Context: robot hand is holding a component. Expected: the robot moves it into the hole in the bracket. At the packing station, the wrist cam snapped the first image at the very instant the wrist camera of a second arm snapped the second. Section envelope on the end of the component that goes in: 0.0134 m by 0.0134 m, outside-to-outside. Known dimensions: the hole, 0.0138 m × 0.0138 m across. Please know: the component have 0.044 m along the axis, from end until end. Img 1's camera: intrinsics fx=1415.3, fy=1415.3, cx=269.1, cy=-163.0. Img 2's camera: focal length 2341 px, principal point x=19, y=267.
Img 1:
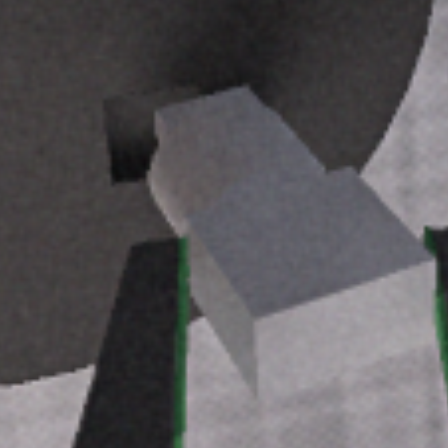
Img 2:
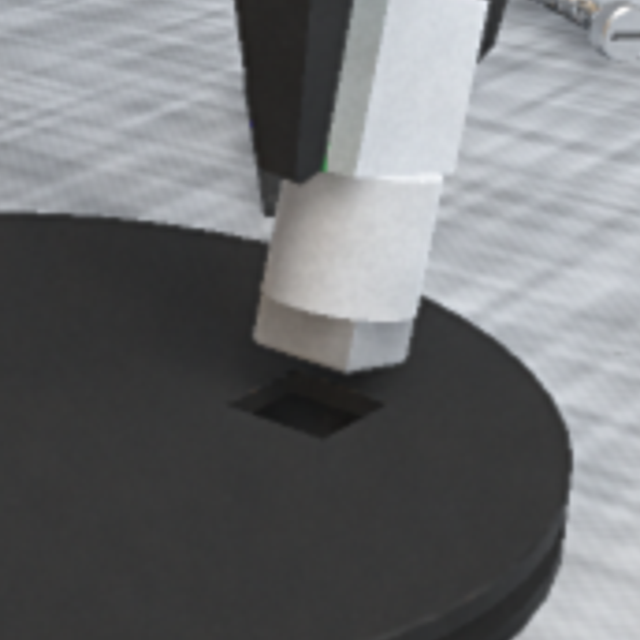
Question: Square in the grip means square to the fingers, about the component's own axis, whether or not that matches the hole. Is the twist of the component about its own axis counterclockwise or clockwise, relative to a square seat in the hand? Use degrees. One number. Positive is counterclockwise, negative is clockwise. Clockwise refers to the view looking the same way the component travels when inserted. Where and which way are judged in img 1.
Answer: 0.7
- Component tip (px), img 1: x=202, y=137
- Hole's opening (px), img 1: x=157, y=134
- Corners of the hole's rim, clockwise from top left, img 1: x=104, y=99, x=203, y=85, x=208, y=169, x=112, y=184
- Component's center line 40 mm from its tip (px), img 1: x=332, y=309
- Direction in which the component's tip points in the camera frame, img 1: [-0.41, -0.31, 0.86]
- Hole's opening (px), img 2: x=307, y=403
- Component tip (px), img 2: x=329, y=352
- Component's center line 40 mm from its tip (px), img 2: x=392, y=22
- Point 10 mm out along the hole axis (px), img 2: x=312, y=325
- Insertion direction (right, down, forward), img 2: [-0.02, 0.93, 0.36]
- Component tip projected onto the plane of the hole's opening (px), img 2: x=326, y=385
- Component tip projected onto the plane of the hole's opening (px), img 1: x=197, y=121

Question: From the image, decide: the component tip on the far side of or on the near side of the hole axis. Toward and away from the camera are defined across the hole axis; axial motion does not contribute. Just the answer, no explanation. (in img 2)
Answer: Far side

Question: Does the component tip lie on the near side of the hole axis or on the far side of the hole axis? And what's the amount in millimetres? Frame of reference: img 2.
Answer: Far side, 5.5 mm
